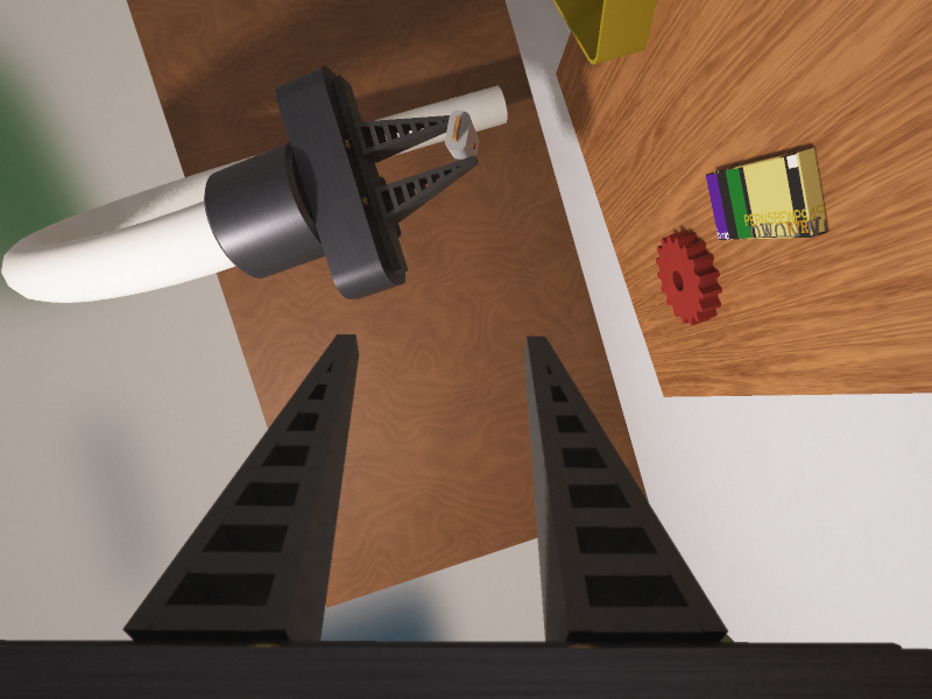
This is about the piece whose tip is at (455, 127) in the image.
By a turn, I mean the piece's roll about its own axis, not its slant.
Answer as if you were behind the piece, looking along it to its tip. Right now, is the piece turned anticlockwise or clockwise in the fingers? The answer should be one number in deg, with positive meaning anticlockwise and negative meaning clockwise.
29

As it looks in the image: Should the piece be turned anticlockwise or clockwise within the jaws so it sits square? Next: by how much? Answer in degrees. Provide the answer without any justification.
anticlockwise, 29°

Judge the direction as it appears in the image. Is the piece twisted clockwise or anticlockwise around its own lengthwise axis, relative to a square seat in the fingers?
clockwise

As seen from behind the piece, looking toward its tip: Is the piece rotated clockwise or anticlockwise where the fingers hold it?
anticlockwise
